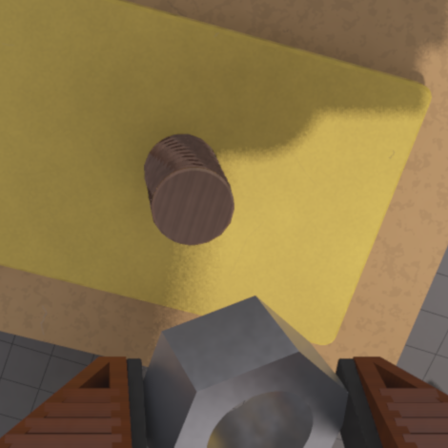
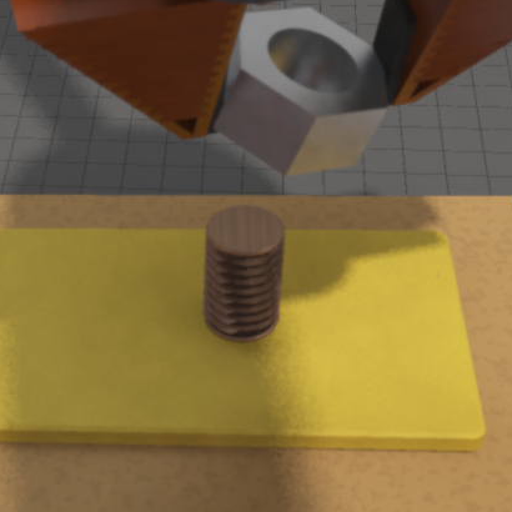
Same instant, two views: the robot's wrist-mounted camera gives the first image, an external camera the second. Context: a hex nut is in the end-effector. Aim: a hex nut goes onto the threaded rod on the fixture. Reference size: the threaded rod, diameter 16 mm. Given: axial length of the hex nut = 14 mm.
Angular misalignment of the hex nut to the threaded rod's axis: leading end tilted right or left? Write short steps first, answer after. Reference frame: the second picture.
Leading end at (282, 120)
10 mm back along its center line: (304, 76)
If it were straight, that would be at (286, 71)
The difference has a component of 19.2 px right
At about 6.02 px/mm, that's 19.2 / 6.02 = 3.2 mm
Its back end leans asin(3.2 / 10) = 19° that way, so its leading end points left
Final answer: left
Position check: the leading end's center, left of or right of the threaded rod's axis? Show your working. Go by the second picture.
Leading end at (282, 120), threaded rod at (245, 227)
Gap along the axis ≈ 35.2 mm
Pushed straight on, it lands at (272, 273)
Its miss has a component of 29.3 px right
Scale that way ≈ 5.21 px/mm
Offset = 29.3 / 5.21 = 5.6 mm
Final answer: right
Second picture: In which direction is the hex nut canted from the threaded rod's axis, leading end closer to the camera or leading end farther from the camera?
farther
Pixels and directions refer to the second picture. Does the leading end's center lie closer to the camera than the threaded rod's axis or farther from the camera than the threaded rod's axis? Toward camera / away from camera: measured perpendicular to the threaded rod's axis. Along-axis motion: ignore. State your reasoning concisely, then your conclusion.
The second picture: leading end at (282, 120), threaded rod at (245, 227)
The first picture: leading end at (220, 375), threaded rod at (193, 207)
Let g be the gap along the axis, d the offset away from the second picture's camera, and s the offset to the right in the second picture
s ≈ 5.6 mm
In the second picture it looks 18.9 mm out along the axis: 0.77 g + 0.63 d - 0.01 s = 18.9
In the first picture it looks 25.5 mm out along the axis: 0.36 g - 0.74 d + 0.57 s = 25.5
Solving: g = 35.3 mm, d = -13.0 mm
Final answer: closer
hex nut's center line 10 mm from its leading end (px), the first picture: (249, 419)
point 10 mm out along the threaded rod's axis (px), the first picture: (199, 227)
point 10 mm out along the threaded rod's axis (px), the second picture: (247, 187)
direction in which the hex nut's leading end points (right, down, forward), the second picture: [-0.25, 0.63, 0.74]
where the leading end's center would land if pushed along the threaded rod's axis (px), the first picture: (195, 278)
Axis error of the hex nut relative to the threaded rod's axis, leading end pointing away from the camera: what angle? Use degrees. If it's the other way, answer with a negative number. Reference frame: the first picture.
-14
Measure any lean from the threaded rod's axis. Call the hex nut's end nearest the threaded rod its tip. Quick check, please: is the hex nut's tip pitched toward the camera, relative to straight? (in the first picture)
Yes
